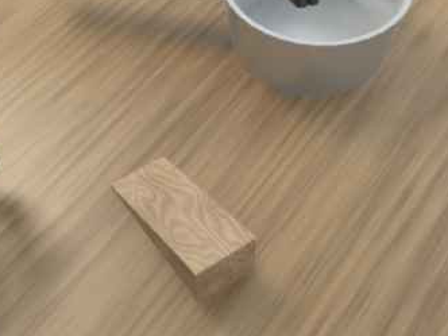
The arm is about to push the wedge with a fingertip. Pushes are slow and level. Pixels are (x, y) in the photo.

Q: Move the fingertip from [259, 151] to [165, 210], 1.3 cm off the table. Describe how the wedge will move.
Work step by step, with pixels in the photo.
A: In the photo, it goes mostly left.
The center of mass is at [191, 232].
The push's line passes above the center of mass.
Pushing left, above the center of mass, turns it counterclockwise.
Answer: It slides, and turns counterclockwise by about 30° (seen from above).
